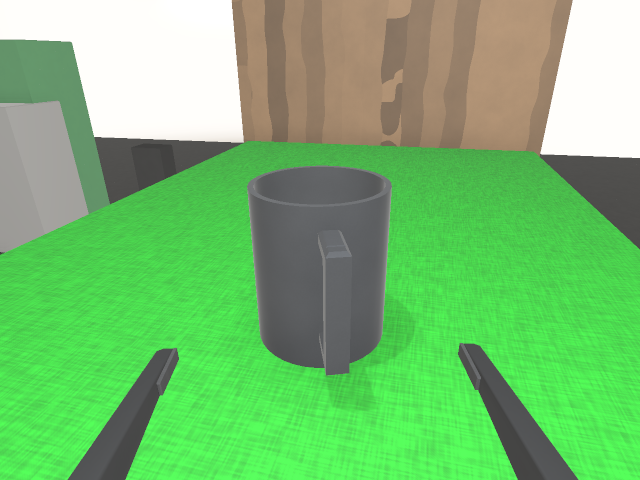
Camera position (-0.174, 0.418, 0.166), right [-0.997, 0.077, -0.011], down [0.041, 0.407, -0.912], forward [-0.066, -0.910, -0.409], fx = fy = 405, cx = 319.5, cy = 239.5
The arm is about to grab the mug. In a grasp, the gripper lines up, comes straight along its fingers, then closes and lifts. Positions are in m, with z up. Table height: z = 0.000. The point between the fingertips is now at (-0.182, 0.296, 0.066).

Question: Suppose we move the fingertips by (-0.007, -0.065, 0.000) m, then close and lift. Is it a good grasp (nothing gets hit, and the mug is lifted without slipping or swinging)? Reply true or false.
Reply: true

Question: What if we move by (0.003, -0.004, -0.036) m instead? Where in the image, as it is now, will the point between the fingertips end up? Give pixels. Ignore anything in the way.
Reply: (312, 412)
